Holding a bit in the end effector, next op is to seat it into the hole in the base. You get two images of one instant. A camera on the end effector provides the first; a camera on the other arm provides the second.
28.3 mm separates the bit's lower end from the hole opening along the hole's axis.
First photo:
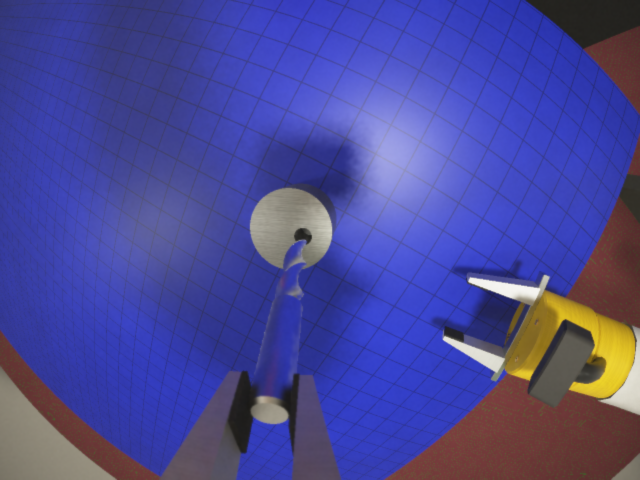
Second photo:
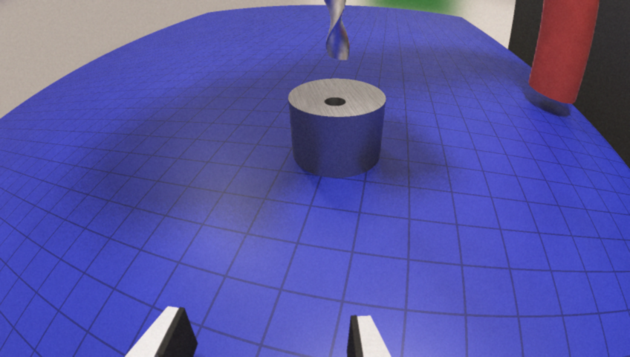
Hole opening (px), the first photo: (303, 236)
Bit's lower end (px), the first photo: (298, 246)
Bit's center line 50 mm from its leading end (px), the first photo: (290, 286)
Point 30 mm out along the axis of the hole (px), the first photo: (294, 248)
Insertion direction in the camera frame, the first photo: [0.13, -0.26, 0.96]
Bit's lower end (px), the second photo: (338, 57)
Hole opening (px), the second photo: (335, 101)
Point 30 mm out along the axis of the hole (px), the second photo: (335, 53)
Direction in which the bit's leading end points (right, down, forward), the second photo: [0.09, 0.67, 0.73]
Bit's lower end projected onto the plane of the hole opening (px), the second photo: (338, 102)
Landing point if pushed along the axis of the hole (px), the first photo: (306, 235)

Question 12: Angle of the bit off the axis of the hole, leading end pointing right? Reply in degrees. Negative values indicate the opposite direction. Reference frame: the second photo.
3.0

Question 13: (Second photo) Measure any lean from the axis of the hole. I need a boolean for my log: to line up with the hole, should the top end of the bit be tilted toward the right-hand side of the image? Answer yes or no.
yes

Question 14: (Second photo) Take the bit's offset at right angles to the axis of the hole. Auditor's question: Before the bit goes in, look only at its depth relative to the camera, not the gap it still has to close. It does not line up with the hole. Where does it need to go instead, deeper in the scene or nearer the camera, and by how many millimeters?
Deeper in the scene, 1.8 mm

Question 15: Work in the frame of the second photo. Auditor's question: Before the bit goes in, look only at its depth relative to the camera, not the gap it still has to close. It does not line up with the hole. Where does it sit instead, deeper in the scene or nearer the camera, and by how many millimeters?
Nearer the camera, 1.8 mm

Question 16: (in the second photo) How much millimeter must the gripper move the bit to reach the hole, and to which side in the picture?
1.8 mm to the left

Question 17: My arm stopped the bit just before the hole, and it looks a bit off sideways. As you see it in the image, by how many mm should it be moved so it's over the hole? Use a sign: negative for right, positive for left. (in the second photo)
+1.8 mm

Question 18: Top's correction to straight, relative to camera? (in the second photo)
8.9° away from the camera.

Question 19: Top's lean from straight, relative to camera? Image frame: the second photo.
8.9° toward the camera.

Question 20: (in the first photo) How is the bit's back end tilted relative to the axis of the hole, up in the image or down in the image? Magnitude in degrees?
Down, 5.5°

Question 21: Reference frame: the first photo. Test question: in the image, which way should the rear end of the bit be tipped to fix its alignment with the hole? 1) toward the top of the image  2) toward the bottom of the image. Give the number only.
1
